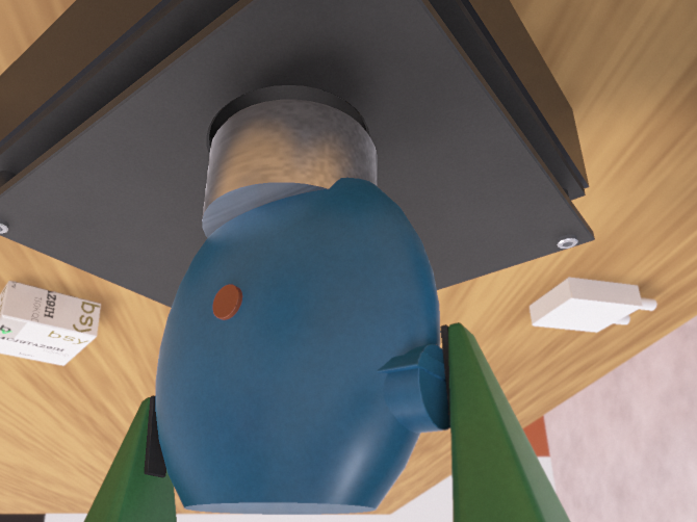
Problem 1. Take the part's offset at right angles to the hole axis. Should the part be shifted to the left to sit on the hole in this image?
Yes
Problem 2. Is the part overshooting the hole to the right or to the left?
right
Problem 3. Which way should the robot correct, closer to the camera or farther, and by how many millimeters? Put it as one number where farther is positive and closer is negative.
+6 mm
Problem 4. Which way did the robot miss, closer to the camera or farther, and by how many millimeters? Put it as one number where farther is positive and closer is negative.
-6 mm
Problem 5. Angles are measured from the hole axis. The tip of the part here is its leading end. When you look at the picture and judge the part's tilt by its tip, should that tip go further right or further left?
The tip should go further left.
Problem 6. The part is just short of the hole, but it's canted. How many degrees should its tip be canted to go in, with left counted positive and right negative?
+3°
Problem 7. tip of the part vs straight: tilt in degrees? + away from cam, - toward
-2°
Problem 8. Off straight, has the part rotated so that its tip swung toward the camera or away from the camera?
Toward the camera
